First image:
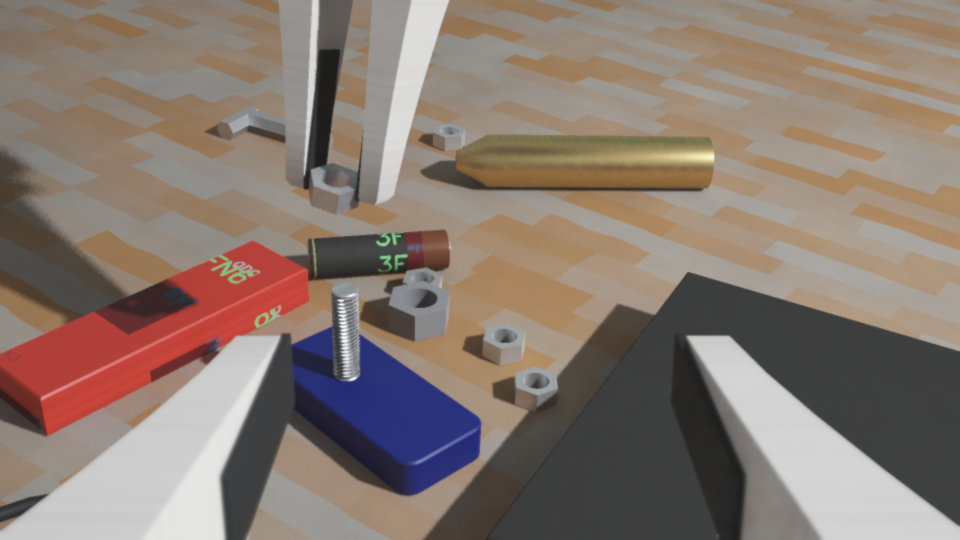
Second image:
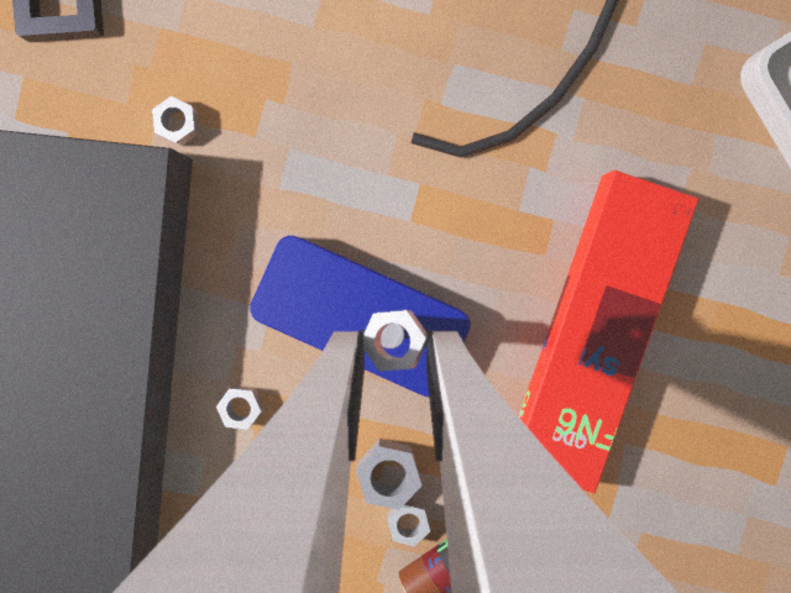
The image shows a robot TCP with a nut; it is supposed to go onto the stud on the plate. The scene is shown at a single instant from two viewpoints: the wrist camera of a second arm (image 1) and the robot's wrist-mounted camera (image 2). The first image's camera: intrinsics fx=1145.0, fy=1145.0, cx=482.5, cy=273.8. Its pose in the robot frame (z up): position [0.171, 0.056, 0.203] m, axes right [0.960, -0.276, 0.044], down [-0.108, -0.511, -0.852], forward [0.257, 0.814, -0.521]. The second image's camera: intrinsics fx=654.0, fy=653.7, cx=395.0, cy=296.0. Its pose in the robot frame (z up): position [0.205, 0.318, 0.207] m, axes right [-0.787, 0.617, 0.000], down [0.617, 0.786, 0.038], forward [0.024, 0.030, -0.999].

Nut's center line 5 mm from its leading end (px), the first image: [335, 184]
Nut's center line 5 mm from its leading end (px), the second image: [394, 340]
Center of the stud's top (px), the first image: [344, 289]
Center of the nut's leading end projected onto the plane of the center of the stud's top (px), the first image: [335, 290]
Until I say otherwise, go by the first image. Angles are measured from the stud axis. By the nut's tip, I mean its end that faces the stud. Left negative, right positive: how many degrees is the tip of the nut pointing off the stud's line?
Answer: -8°
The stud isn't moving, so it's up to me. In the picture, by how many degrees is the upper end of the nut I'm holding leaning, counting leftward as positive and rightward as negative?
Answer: -8°
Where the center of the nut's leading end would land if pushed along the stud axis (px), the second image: [397, 328]
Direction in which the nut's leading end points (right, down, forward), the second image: [0.20, 0.02, 0.98]
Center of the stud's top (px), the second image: [390, 334]
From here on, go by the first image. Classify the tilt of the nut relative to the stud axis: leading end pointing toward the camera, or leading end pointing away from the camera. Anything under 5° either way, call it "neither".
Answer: Away
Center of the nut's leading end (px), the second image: [398, 339]
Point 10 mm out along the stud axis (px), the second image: [389, 338]
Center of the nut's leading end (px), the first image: [332, 199]
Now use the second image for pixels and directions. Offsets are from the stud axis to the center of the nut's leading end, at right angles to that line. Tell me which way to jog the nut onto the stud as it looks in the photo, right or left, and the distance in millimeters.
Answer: Left, 2 millimeters
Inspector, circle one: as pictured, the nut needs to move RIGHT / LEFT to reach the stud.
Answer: Left
